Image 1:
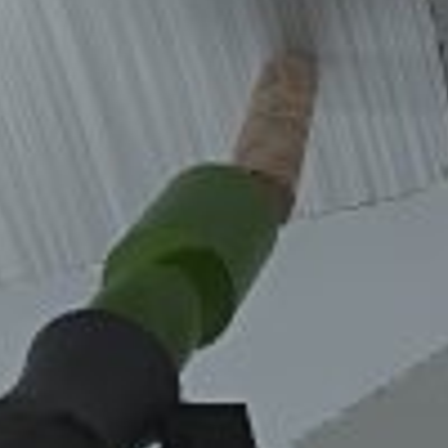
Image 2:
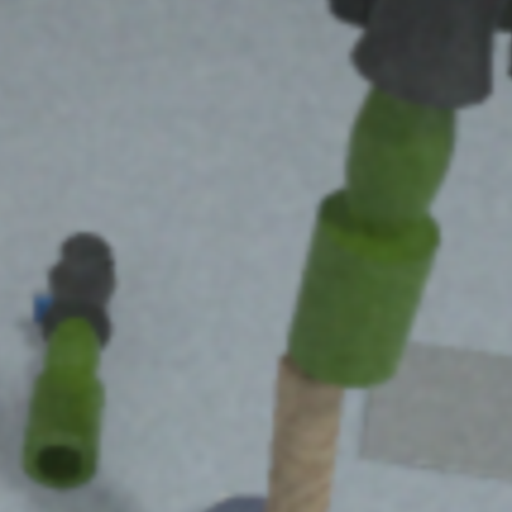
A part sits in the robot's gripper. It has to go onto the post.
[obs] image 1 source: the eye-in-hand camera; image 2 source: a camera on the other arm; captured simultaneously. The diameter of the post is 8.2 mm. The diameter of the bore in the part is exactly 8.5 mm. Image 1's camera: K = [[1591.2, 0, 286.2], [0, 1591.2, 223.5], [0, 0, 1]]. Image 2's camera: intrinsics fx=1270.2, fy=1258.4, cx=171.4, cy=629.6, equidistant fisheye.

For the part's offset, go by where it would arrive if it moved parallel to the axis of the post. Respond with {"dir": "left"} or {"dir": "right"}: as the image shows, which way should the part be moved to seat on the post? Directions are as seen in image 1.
{"dir": "right"}
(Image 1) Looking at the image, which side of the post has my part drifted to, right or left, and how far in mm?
Left, 3.3 mm
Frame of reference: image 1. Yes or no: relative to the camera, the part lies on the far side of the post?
Yes
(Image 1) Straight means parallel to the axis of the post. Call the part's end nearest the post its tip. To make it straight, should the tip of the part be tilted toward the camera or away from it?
The tip should be tilted 2° away from the camera.
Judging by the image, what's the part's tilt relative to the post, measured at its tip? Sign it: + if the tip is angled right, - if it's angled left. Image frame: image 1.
8°
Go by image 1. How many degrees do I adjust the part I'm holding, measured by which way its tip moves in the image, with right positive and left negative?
-8°
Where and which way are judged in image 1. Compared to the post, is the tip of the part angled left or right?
Right.
